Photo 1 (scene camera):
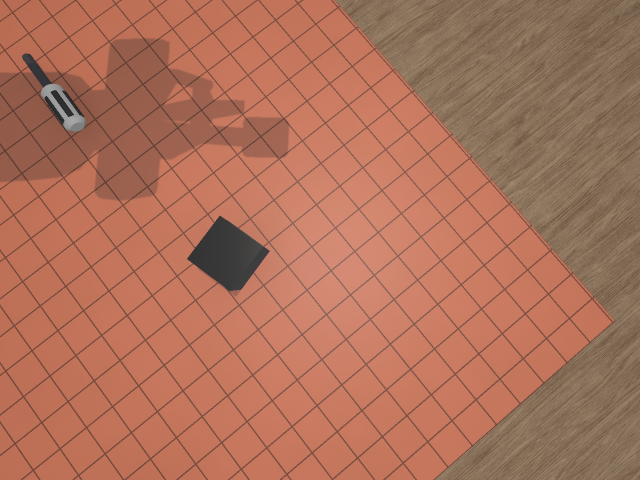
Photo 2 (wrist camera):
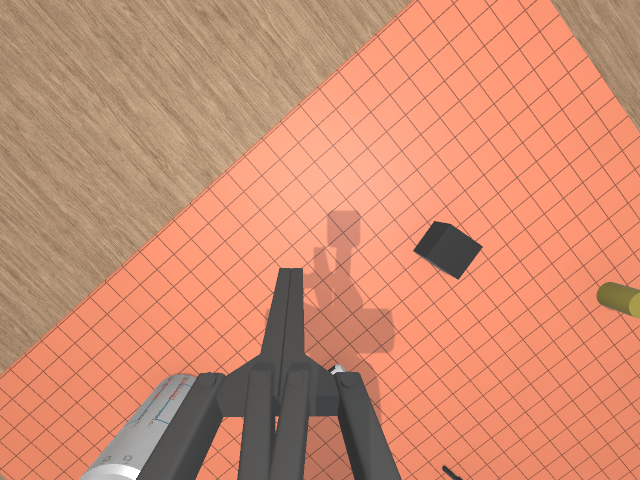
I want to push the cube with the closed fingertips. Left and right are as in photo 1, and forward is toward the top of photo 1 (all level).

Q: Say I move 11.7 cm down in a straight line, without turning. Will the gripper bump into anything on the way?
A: No
